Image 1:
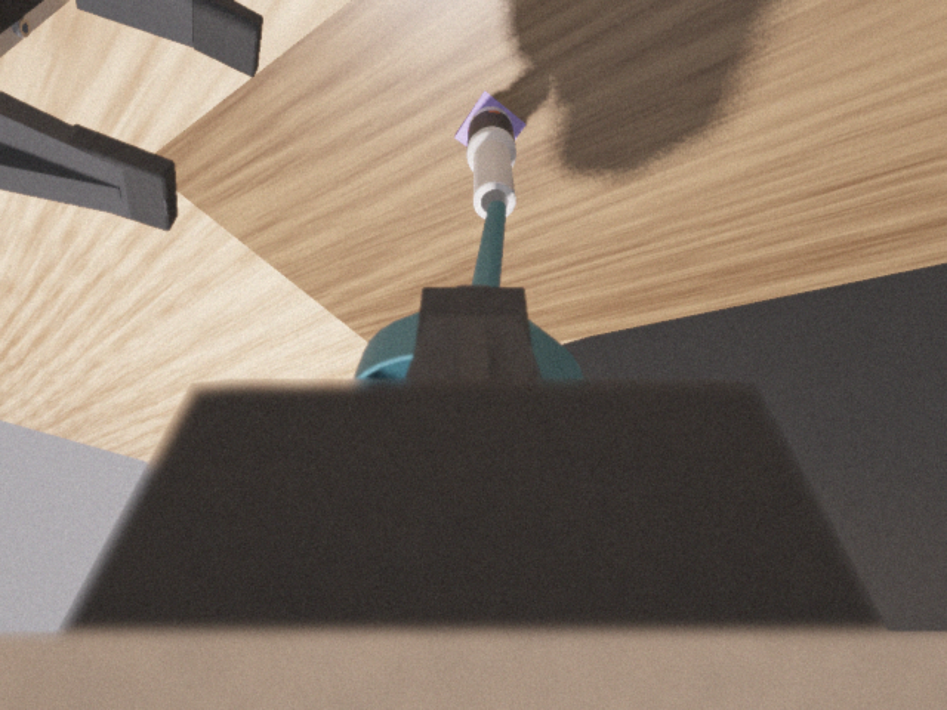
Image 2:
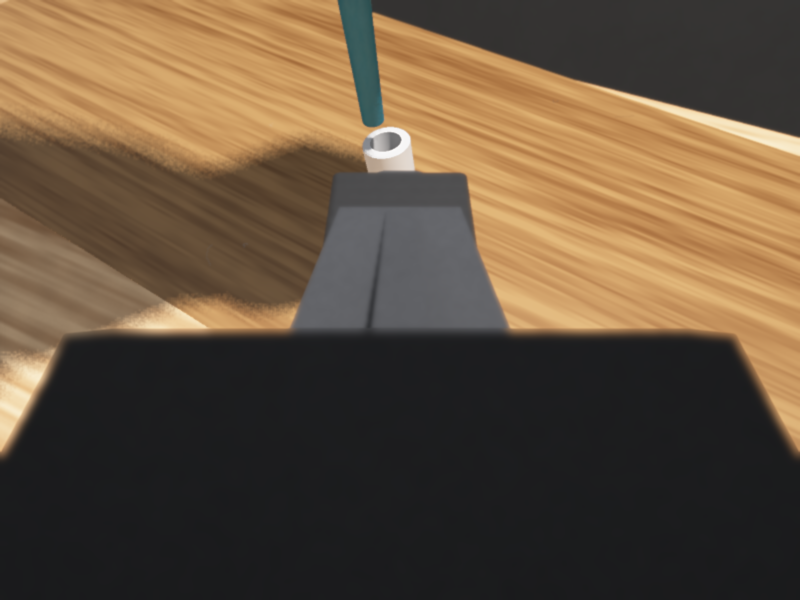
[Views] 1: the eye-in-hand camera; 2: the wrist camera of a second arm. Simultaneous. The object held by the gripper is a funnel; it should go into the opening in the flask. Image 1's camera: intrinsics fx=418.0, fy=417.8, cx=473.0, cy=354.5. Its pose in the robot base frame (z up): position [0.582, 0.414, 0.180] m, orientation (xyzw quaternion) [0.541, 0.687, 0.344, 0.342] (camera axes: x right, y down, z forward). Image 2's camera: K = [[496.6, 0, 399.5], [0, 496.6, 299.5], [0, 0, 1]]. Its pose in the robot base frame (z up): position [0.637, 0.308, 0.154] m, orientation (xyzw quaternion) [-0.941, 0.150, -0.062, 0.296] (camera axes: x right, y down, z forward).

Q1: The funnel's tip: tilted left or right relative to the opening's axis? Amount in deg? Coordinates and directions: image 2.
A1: 2° left
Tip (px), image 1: [497, 209]
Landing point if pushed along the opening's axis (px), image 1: [496, 196]
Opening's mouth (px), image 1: [494, 202]
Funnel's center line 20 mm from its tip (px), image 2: [362, 54]
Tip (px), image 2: [373, 119]
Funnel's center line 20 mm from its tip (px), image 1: [491, 245]
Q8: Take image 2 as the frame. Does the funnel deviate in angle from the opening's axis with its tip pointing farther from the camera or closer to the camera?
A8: Farther
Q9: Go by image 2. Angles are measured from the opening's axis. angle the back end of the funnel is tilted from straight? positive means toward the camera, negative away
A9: +6°
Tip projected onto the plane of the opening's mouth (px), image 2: [378, 144]
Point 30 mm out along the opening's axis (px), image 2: [365, 41]
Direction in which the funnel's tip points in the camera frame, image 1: [0.12, -0.76, 0.64]
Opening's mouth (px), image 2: [385, 141]
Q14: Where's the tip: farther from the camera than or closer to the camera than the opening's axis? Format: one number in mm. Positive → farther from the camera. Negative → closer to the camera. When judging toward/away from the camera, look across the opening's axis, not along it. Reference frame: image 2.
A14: 0
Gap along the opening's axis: 8 mm
